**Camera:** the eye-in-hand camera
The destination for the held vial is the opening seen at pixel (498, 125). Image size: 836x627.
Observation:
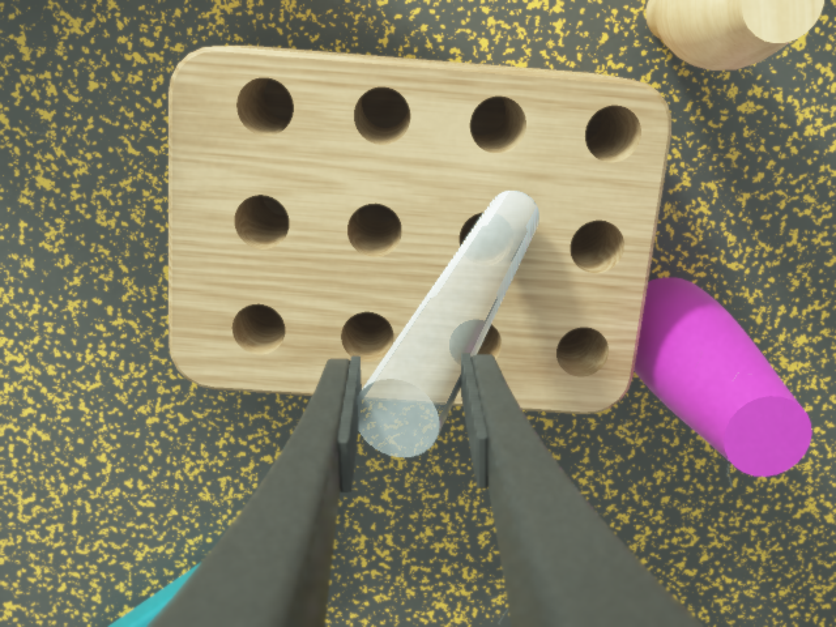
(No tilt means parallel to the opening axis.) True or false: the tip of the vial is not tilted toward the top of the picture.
False

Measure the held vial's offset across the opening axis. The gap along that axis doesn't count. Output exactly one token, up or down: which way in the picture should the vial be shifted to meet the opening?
up

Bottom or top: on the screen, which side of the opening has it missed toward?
bottom

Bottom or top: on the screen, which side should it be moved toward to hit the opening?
top

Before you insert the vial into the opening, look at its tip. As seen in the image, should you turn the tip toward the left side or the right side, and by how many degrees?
The left side, 16 degrees

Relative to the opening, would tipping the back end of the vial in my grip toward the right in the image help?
Yes

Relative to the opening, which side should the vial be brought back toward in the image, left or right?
Left

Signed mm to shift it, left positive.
3.5 mm
